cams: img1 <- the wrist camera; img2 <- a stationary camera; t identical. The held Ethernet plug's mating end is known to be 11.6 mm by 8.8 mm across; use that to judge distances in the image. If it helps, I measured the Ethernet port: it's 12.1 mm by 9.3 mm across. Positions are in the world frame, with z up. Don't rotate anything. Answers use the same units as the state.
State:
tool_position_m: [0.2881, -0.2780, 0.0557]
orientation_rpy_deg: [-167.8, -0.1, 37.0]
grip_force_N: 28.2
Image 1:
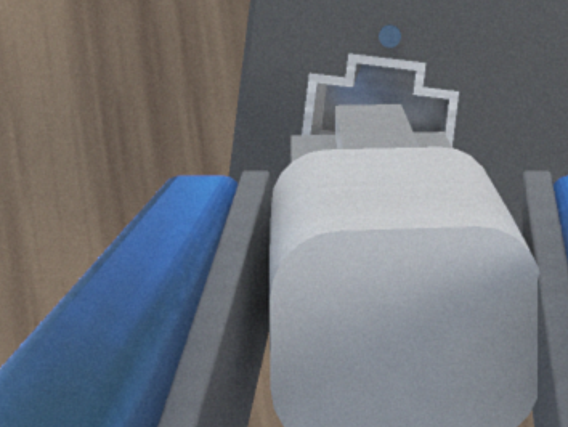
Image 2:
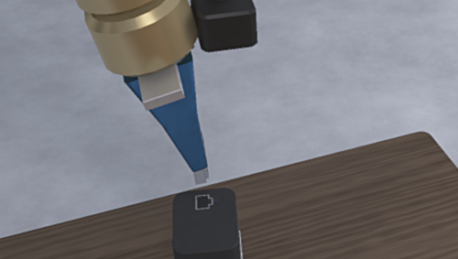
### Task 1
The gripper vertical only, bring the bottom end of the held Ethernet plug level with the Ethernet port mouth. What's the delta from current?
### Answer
[0.0000, 0.0000, -0.0197]

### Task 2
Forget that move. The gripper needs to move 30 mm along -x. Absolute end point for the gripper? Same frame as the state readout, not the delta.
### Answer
[0.2581, -0.2780, 0.0557]
